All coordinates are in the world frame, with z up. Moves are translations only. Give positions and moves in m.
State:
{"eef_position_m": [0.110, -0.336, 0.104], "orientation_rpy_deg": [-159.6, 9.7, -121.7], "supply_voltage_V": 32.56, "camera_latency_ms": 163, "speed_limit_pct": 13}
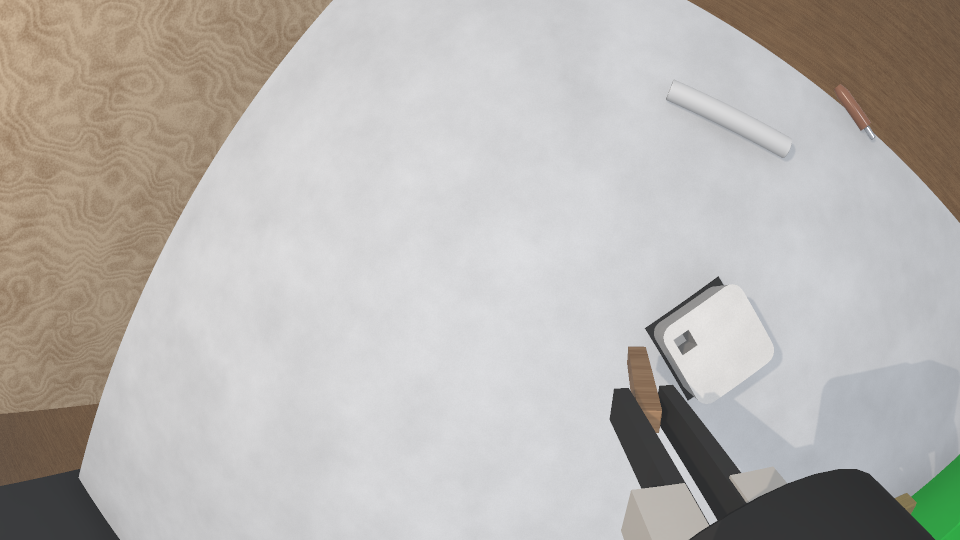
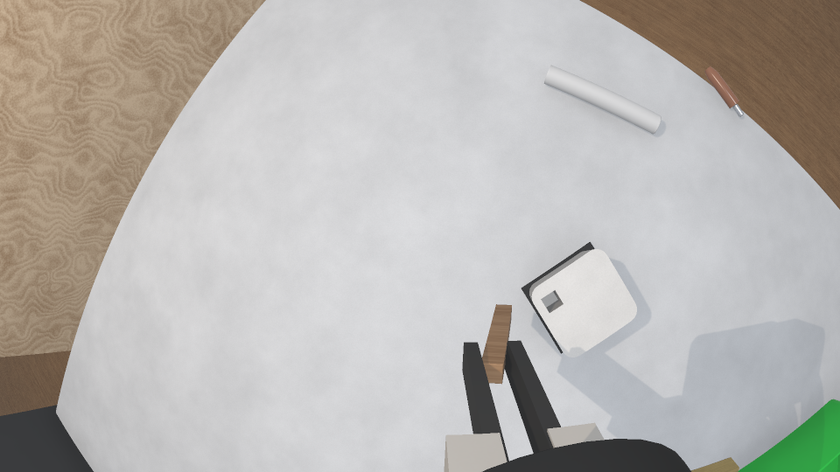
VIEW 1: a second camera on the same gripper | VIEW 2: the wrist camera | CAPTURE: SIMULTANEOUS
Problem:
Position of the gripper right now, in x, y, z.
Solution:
[0.110, -0.336, 0.104]

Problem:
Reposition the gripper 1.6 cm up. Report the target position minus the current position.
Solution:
[0.000, 0.000, 0.016]
